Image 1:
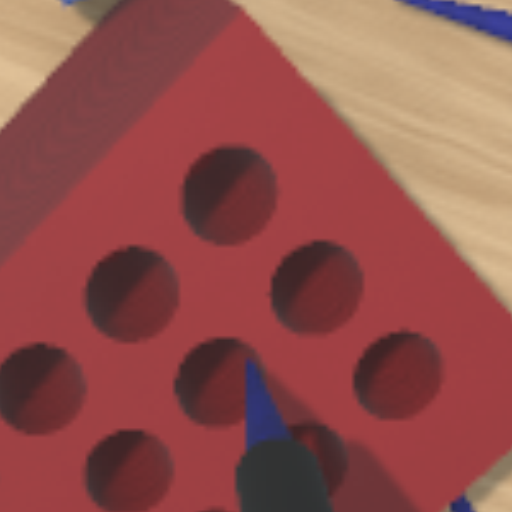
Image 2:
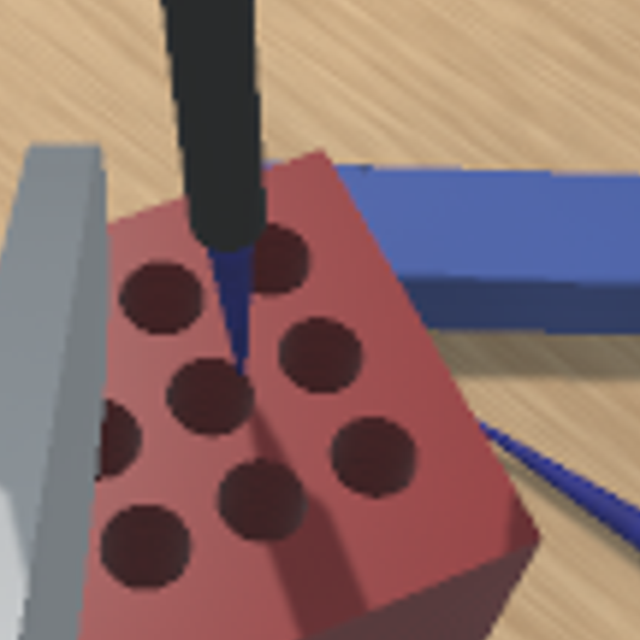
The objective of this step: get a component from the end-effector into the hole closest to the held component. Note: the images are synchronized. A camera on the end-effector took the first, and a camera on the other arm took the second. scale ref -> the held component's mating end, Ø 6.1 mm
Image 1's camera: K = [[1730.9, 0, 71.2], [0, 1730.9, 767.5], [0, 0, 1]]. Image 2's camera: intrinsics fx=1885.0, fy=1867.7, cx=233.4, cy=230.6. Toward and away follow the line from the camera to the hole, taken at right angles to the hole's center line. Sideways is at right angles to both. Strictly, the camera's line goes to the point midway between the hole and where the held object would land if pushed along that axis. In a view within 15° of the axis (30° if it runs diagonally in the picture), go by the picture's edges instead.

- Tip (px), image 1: (249, 364)
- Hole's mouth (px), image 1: (220, 383)
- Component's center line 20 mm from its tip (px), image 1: (264, 422)
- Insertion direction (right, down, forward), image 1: [-0.11, -0.51, 0.85]
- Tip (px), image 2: (241, 373)
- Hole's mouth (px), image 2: (210, 396)
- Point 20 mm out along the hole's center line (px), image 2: (220, 324)
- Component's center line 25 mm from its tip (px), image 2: (232, 272)
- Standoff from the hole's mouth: 3 mm
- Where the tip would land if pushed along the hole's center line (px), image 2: (240, 383)
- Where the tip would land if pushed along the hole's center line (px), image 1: (245, 356)

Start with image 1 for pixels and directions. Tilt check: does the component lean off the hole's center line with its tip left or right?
Right

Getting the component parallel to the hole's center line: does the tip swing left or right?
Left

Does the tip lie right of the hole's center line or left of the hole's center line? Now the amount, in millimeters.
Right, 4 mm

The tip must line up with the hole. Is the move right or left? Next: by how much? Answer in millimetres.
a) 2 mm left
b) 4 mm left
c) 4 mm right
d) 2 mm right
b

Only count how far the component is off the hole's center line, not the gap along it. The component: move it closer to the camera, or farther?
Farther

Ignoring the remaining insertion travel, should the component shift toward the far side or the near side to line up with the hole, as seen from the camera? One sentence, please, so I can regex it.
It should shift toward the far side.

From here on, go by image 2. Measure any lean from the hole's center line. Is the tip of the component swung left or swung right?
It's swung right.

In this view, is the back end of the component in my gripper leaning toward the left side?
Yes
